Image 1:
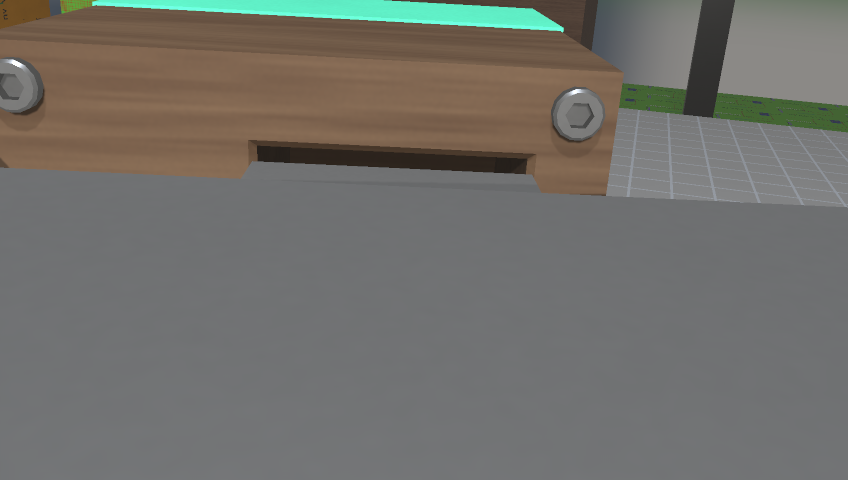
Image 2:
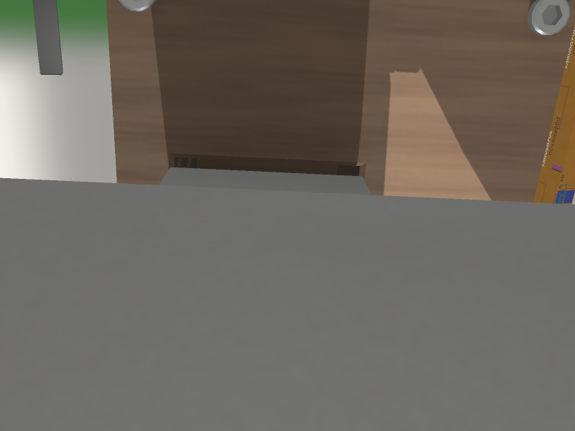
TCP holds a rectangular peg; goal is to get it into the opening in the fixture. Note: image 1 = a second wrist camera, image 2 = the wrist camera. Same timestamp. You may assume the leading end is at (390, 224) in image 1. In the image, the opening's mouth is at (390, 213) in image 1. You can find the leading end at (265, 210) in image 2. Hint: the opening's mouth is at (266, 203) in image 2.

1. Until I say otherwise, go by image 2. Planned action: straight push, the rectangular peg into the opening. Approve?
Yes. It's lined up and straight, so push it straight in.
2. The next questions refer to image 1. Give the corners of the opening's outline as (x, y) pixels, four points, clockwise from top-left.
(255, 147), (528, 160), (516, 275), (258, 264)
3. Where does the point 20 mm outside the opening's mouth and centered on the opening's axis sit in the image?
(387, 272)
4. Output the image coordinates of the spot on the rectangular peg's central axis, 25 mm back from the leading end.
(386, 308)
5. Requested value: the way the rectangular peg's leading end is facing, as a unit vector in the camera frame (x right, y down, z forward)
[-0.02, -0.36, 0.93]
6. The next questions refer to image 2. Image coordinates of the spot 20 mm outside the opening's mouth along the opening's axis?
(264, 245)
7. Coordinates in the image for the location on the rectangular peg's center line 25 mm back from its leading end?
(262, 268)
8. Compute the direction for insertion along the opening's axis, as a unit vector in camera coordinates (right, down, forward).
[-0.02, -0.36, 0.93]
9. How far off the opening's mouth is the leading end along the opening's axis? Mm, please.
4 mm
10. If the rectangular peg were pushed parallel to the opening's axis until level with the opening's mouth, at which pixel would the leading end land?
(265, 203)
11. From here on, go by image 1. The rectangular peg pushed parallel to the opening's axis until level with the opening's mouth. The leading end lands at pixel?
(391, 214)
